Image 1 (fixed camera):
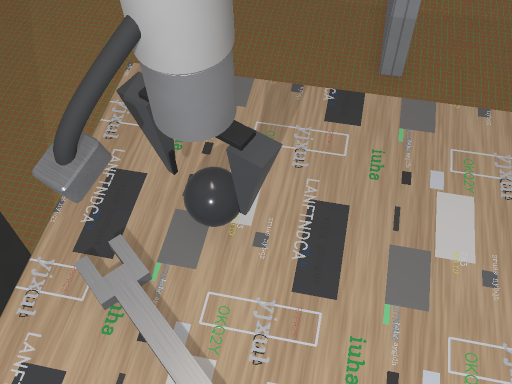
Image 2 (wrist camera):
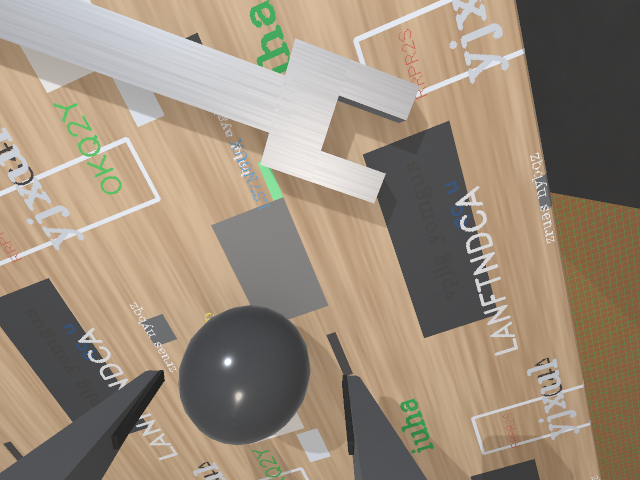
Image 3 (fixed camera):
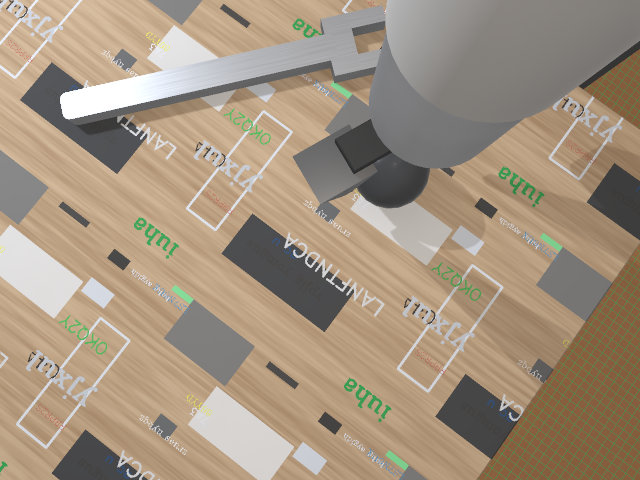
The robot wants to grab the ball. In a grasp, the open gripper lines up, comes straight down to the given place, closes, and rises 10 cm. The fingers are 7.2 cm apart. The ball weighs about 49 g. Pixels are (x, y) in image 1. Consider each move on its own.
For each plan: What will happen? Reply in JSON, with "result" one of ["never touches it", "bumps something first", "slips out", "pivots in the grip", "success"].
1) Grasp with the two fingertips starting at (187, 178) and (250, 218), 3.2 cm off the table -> {"result": "success"}
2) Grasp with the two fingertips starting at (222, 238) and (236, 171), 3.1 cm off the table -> {"result": "slips out"}
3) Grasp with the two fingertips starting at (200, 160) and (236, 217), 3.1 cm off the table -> {"result": "success"}
